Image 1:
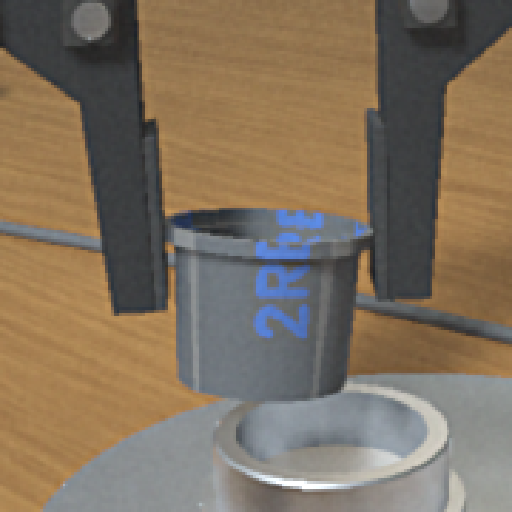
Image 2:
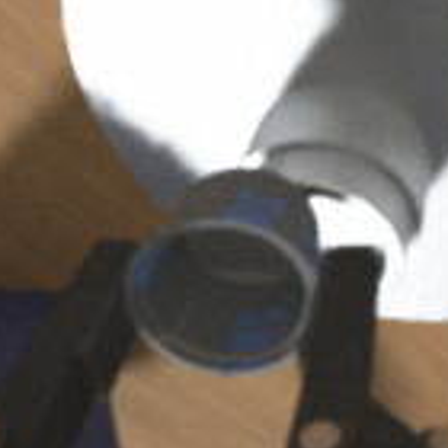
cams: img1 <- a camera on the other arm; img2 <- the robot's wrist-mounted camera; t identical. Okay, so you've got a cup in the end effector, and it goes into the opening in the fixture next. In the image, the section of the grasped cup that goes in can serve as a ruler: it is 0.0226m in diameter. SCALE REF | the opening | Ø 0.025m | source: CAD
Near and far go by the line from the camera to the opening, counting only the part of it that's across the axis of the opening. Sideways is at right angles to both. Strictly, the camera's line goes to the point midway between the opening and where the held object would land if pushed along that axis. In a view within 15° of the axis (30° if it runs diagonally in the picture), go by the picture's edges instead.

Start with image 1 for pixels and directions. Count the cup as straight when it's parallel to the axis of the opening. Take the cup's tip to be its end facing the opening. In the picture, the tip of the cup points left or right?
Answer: left

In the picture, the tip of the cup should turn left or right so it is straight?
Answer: right

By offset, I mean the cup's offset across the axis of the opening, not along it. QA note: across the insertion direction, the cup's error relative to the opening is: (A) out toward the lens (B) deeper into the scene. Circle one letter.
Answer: B

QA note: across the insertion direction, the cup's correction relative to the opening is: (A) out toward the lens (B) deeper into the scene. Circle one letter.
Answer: A

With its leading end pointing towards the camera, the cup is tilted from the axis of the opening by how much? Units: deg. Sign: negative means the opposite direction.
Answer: 8.3

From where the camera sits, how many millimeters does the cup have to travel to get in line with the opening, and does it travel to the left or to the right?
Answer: 8.9 mm, to the right
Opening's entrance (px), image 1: (331, 429)
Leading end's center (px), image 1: (261, 378)
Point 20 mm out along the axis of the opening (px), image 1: (328, 283)
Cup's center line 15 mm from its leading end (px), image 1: (266, 268)
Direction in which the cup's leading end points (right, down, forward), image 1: [-0.03, 0.96, 0.28]
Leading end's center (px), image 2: (250, 227)
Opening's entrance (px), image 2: (314, 255)
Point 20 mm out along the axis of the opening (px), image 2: (290, 339)
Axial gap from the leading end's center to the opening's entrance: 3.8 mm
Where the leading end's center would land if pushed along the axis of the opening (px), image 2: (255, 213)
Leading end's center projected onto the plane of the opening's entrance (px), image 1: (263, 404)
